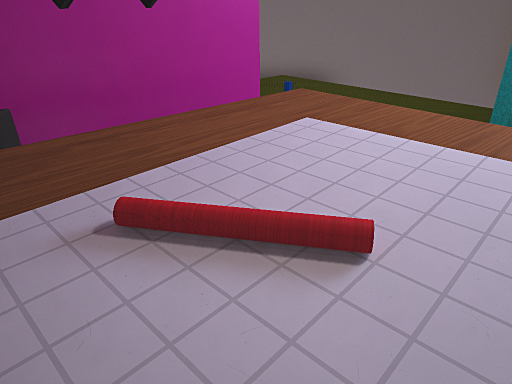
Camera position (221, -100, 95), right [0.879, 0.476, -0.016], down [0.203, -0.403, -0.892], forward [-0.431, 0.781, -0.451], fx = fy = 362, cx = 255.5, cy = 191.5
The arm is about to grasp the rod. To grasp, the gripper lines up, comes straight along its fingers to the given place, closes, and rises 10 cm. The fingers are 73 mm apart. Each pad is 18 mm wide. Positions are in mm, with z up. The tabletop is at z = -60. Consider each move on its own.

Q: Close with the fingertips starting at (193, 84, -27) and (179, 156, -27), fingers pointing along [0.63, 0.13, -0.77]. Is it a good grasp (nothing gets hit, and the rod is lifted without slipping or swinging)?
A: No.

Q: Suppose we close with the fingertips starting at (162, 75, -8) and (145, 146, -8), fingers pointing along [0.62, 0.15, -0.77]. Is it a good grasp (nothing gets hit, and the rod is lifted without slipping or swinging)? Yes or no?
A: No

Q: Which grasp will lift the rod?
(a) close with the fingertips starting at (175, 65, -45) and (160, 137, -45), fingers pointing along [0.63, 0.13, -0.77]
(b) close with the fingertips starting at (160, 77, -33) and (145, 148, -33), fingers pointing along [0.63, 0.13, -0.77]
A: (a)

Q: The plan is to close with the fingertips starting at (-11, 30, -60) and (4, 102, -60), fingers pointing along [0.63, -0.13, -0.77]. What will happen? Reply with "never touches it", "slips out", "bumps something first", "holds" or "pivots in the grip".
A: bumps something first

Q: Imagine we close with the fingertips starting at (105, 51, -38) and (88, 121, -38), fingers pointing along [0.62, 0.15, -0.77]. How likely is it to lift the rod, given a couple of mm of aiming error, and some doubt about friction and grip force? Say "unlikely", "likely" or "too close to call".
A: too close to call
